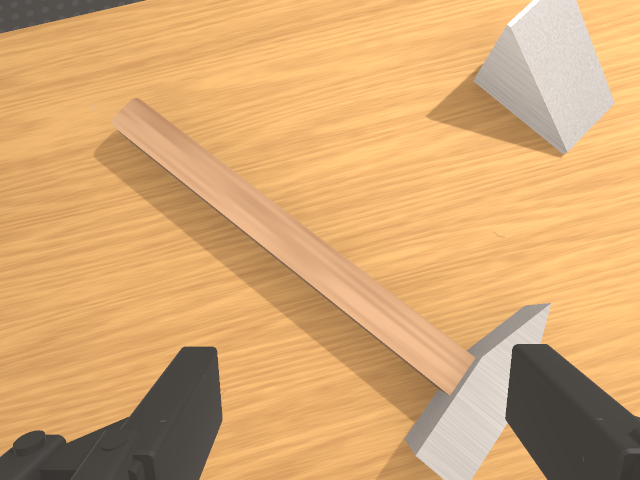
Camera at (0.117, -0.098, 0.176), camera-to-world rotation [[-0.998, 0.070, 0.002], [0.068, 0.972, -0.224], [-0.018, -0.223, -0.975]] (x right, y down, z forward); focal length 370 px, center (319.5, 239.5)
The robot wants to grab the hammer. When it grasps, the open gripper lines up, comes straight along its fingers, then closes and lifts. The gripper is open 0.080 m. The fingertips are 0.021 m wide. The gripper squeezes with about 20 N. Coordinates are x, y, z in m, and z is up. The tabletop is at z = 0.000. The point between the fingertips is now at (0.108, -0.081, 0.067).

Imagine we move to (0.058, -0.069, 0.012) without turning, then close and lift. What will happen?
It slips out of the fingers as they lift.

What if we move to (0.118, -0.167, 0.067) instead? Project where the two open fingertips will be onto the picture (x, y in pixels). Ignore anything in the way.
(187, 113) and (428, 109)

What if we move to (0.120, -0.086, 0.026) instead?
(219, 356) and (425, 354)
